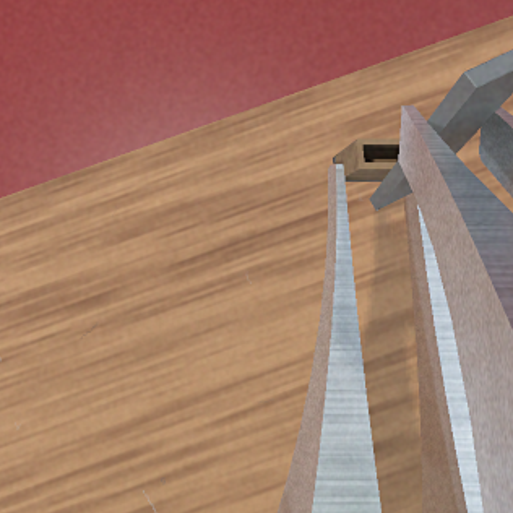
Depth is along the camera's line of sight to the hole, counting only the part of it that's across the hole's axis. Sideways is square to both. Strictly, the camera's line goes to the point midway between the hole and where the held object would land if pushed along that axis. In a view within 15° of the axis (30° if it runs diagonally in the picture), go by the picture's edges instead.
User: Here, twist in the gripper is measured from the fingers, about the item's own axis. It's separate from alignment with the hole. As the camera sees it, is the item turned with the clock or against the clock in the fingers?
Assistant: against
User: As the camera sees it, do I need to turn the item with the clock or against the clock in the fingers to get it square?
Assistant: with
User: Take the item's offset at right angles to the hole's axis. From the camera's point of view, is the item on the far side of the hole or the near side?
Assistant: The near side
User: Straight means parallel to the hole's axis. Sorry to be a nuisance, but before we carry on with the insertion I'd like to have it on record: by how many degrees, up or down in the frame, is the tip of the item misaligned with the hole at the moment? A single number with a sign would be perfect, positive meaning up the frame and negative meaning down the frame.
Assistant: -11°
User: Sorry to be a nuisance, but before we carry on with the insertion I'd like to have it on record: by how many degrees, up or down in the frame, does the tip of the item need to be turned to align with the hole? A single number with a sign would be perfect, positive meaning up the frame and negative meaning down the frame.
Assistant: +11°
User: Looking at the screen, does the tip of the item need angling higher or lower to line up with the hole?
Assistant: Higher
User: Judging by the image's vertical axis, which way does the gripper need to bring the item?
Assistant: Up
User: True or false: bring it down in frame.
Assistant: False
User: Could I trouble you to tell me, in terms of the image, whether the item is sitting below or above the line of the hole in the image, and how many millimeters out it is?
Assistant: Below, 8.7 mm
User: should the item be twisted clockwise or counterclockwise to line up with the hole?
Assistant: clockwise
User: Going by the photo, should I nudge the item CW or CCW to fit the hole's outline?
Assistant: Nudge it 24° CW.
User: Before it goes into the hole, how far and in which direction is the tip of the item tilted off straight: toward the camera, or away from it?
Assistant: 5° toward the camera
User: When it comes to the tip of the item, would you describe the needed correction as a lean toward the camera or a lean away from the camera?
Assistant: Away
